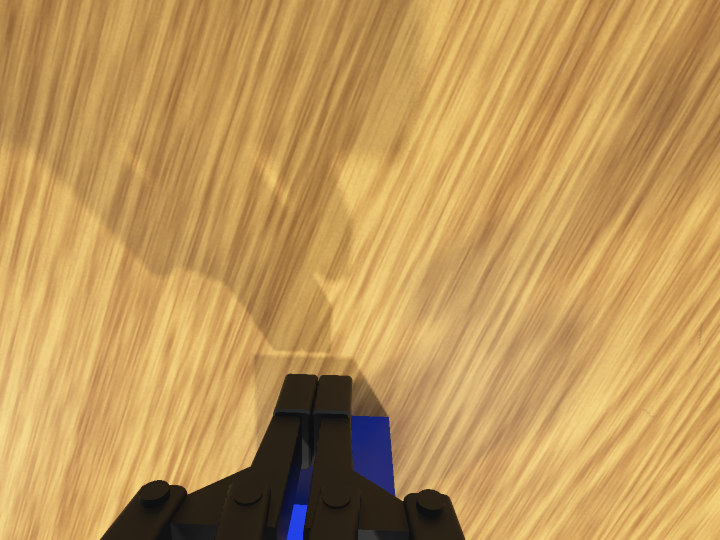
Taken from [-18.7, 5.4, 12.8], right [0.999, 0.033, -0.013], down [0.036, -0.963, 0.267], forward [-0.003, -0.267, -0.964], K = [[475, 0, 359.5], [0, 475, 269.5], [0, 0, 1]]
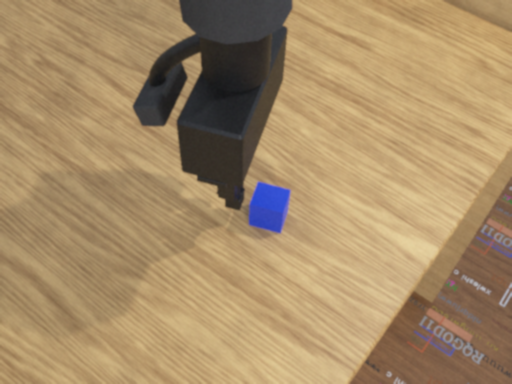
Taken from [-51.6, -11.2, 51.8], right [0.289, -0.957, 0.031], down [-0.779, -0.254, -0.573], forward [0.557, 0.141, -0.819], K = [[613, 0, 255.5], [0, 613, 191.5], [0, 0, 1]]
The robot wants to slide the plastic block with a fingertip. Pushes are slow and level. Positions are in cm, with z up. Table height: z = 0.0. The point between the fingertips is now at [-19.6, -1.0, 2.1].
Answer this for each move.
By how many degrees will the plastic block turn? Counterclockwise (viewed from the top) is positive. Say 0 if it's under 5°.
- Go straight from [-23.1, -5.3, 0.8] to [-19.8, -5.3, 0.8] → 24
